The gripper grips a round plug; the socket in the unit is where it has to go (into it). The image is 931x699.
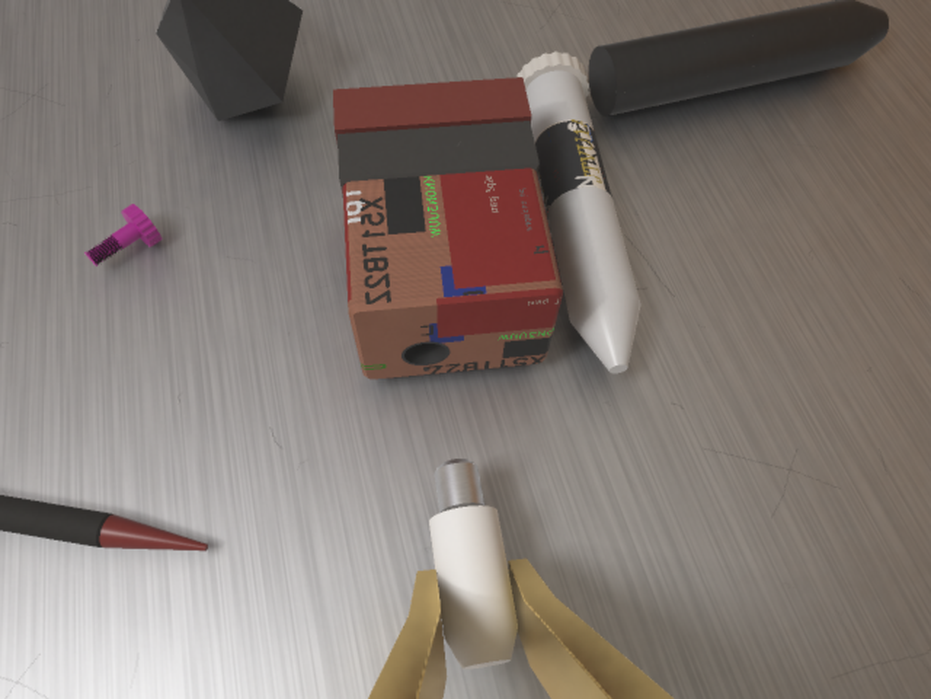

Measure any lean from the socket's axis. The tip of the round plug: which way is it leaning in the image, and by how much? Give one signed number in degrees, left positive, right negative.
2°
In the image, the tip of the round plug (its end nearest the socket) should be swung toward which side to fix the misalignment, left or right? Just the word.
right
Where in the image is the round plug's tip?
(455, 464)
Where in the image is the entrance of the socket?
(425, 353)
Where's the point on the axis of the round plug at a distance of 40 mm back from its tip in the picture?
(480, 625)
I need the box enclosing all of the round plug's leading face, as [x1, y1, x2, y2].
[440, 458, 470, 469]
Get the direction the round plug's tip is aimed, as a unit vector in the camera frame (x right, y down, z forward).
[-0.15, -0.87, 0.48]
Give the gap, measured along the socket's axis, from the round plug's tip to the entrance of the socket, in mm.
34 mm
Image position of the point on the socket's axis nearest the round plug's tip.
(437, 466)
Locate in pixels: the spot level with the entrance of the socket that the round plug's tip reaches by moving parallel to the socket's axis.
(441, 351)
